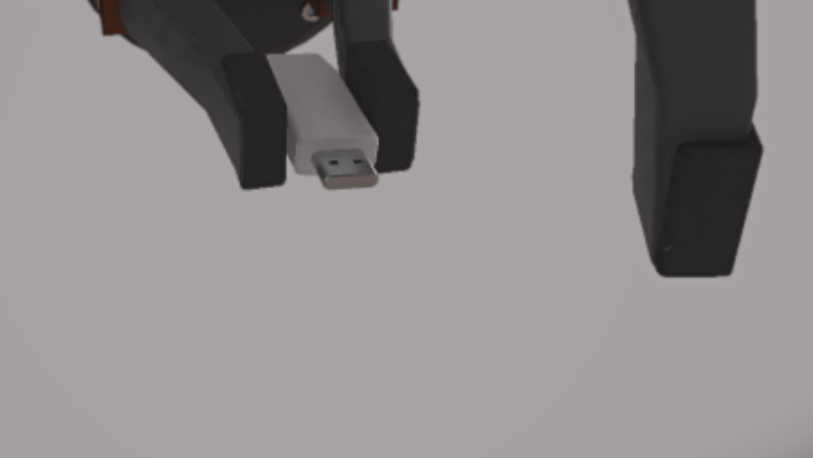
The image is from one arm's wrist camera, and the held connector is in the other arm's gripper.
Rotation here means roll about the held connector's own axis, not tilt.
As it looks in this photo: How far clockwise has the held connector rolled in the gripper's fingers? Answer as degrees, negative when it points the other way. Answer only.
5
